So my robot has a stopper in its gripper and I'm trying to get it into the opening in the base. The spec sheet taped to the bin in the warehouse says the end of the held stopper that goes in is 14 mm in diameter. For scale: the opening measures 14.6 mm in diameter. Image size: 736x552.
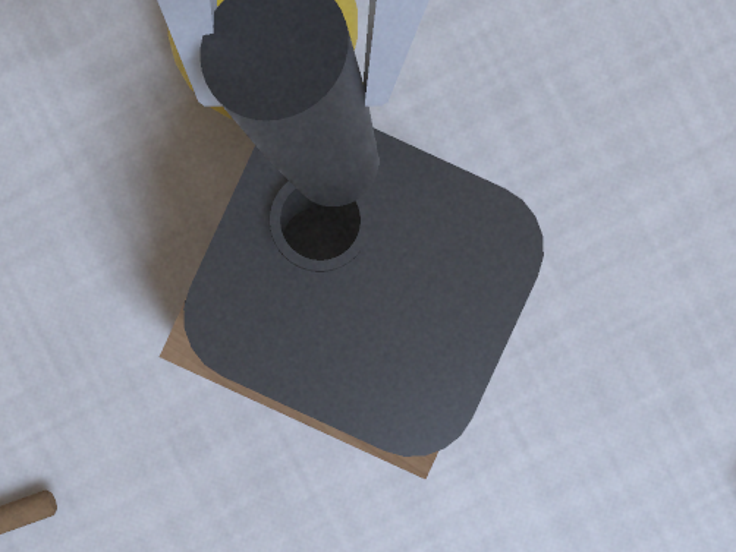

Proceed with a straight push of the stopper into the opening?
Not yet. Tilt the stopper's back end 12° right and 8° toward the bottom of the picture, pivoting on its lower end. Move the stopper 0.7 mm left and 2.0 mm toward the bottom of the picture. Then push it straight in.

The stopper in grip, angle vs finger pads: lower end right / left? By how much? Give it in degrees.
Right, 12°

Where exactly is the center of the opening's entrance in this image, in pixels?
(320, 220)

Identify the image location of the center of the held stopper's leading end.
(335, 164)

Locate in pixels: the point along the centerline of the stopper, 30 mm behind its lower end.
(286, 72)

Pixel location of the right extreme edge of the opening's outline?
(360, 220)

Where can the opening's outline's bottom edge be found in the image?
(320, 260)

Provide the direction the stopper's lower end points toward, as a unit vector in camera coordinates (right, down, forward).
[0.21, 0.13, 0.97]

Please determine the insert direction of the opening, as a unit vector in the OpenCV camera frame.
[0.00, 0.00, 1.00]

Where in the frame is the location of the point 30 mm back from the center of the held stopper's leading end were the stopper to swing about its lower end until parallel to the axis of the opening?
(348, 108)

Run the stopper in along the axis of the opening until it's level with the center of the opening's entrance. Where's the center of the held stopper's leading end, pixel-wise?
(324, 209)
